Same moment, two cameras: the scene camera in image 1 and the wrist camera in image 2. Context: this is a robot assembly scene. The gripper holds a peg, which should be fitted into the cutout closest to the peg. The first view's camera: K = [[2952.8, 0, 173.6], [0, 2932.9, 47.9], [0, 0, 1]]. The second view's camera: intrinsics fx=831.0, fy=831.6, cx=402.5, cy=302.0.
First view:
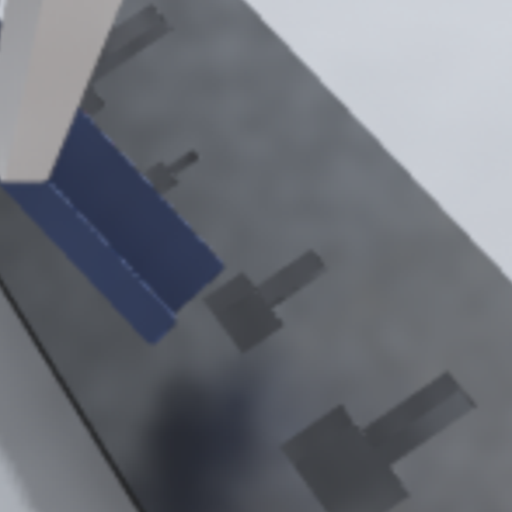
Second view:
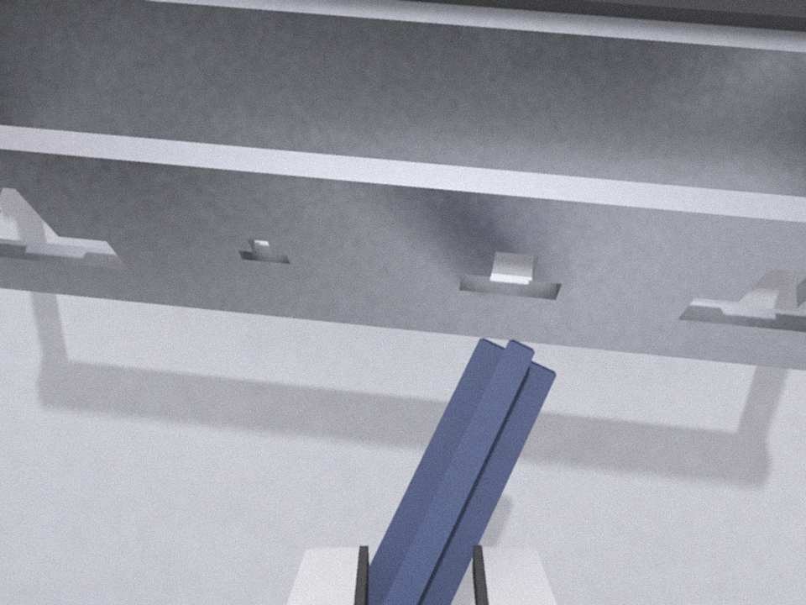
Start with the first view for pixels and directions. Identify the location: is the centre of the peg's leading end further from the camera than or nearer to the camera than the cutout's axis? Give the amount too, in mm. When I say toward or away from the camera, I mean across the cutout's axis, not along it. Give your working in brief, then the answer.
The first view: tip at [185, 300], cutout at [271, 292]
The second view: tip at [520, 351], cutout at [512, 275]
Let g be the gap along the axis, d the offset away from the first view's camera, and s the offset to the right in the first view
s ≈ -7.4 mm
In the first view it looks 3.8 mm out along the axis: 0.82 g + 0.57 d + 0.01 s = 3.8
In the second view it looks 1.6 mm across the axis (right is positive): -0.99 d + 0.11 s = 1.6
Solving: g = 6.4 mm, d = -2.4 mm
Final answer: Nearer, 2.4 mm
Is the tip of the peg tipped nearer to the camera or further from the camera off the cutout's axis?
Nearer
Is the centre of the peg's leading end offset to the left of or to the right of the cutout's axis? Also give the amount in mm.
Left, 7.4 mm
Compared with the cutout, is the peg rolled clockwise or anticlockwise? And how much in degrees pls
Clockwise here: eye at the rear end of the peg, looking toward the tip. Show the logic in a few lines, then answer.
Across its tip, its midline runs from [149, 333] to [221, 267]
Matched to the cutout, that would run from [149, 333] to [221, 267]
So it's rolled about 0°
Final answer: 0 degrees
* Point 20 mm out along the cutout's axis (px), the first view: [177, 148]
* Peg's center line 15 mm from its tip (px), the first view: [82, 189]
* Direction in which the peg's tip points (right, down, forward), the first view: [0.66, 0.73, 0.17]
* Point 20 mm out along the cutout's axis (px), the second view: [499, 446]
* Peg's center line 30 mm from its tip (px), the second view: [409, 584]
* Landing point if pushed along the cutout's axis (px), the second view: [523, 302]
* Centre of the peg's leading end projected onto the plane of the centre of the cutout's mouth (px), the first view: [215, 346]
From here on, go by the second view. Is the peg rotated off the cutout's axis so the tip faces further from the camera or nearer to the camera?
Nearer
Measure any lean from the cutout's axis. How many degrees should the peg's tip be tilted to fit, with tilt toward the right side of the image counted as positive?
-21°
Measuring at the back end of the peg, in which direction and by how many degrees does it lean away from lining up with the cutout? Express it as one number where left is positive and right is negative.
+21°
